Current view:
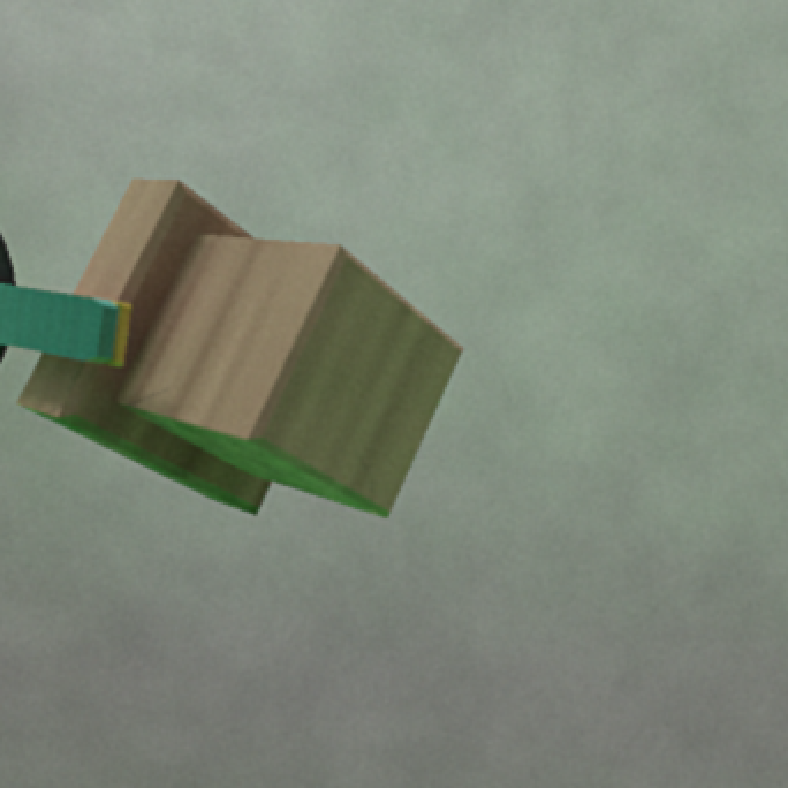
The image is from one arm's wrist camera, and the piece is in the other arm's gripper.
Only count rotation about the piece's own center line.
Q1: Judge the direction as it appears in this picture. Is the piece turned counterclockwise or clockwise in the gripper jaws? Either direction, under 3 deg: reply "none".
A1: clockwise
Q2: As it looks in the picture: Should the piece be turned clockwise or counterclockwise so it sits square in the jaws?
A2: counterclockwise
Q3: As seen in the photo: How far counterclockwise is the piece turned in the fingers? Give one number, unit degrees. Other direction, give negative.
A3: -20
